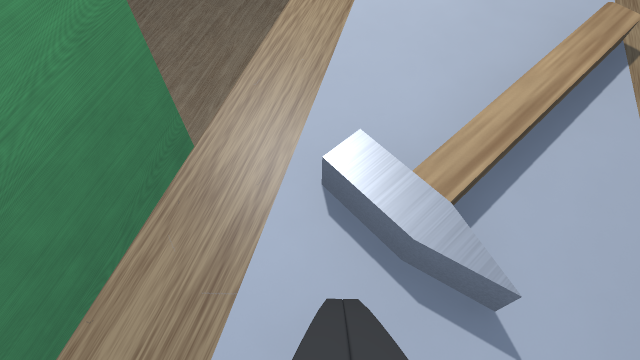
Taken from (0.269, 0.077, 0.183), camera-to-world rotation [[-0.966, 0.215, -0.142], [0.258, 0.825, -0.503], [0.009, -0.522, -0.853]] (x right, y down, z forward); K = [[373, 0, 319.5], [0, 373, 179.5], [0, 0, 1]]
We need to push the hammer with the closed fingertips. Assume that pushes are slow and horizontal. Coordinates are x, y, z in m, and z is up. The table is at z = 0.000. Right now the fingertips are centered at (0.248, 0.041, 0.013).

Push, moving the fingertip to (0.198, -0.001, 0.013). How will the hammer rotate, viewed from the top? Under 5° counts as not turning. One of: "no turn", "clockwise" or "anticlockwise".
no turn

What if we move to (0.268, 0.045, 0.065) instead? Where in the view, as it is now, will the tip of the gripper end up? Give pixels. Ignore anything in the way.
(293, 293)

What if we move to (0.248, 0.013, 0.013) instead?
(325, 247)
